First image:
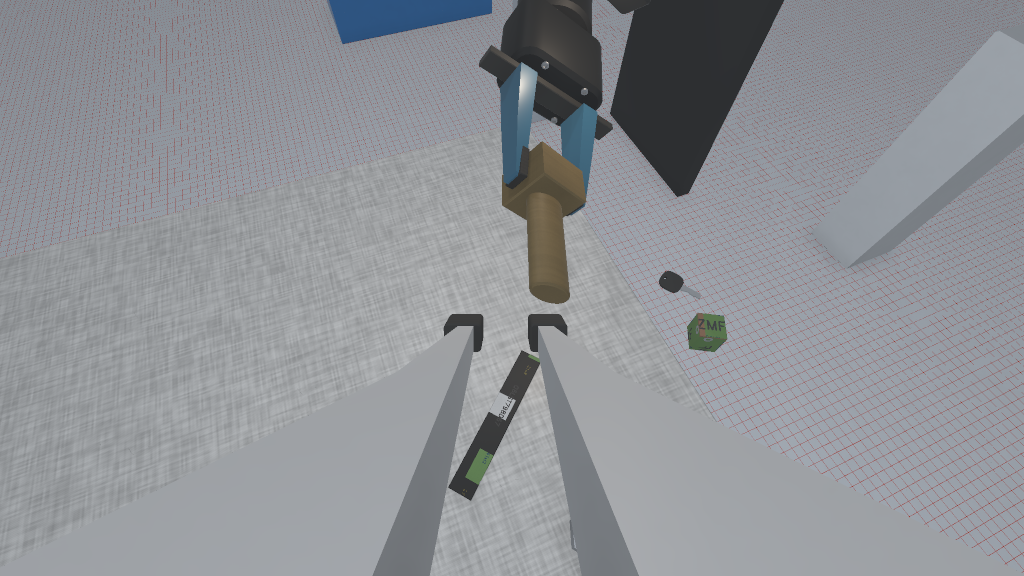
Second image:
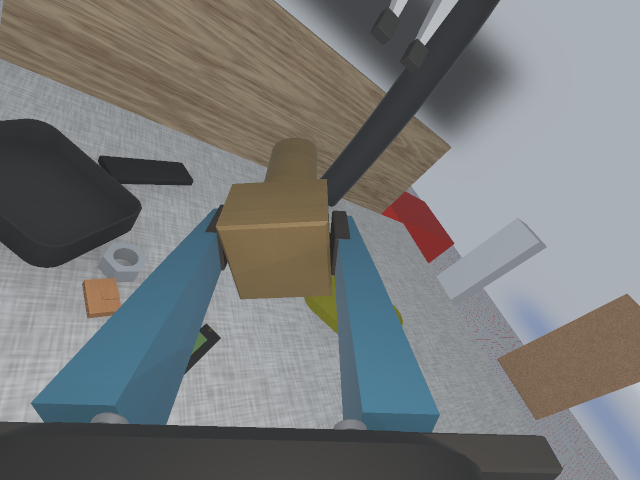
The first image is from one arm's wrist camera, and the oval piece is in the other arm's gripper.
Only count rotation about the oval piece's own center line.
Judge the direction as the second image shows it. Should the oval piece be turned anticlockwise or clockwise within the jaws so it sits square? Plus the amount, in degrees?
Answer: clockwise, 7 degrees
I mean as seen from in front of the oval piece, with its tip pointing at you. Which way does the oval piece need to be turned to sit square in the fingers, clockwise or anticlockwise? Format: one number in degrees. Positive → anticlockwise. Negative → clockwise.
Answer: 7
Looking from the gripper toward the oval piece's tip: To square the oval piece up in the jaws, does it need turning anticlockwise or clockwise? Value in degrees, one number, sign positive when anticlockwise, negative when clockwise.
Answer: -7
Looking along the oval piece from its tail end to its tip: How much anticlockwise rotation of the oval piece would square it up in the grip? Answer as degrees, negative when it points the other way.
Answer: -7
